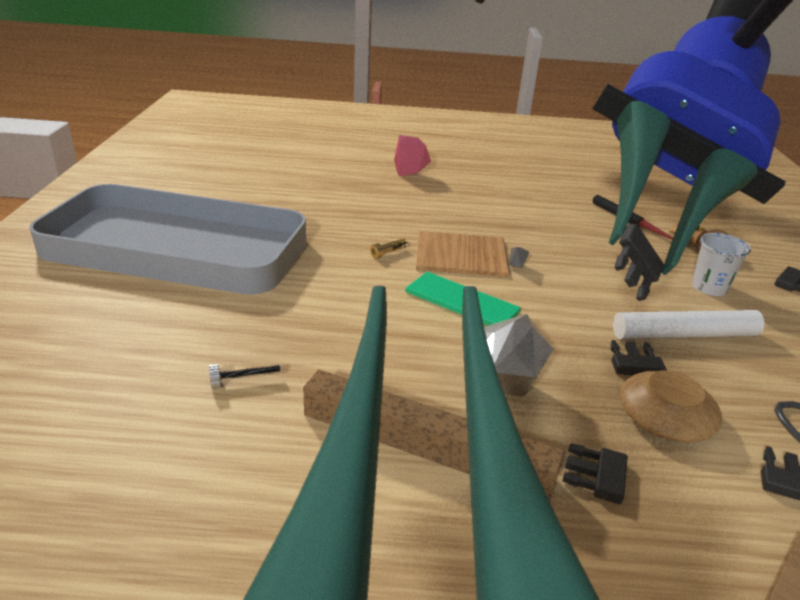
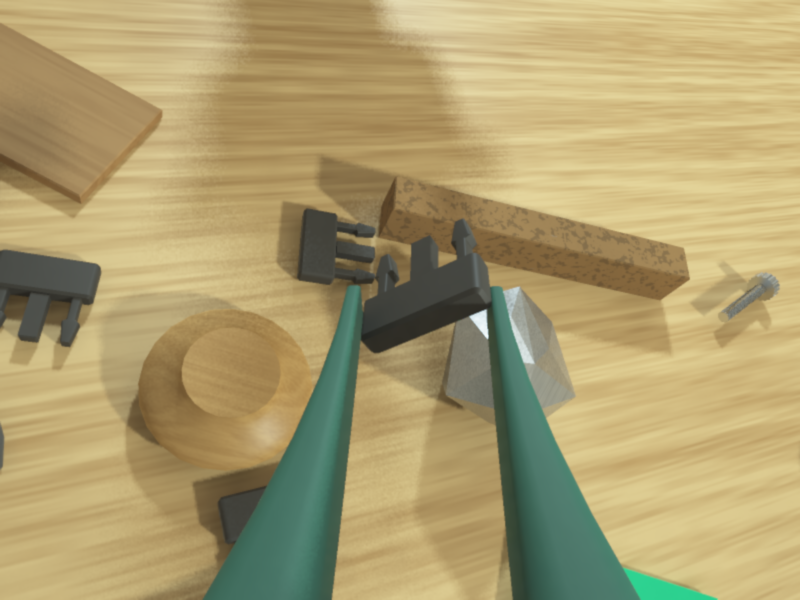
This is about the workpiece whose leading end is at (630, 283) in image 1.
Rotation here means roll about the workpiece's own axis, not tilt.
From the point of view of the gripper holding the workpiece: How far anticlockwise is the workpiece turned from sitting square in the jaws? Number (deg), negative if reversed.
+30.4
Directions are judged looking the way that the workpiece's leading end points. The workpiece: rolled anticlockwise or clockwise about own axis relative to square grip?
Anticlockwise
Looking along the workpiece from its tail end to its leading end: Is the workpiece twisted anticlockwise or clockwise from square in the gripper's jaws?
Anticlockwise
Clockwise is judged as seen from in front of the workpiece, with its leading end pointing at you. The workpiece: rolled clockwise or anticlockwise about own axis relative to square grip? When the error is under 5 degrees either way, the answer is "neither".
Clockwise
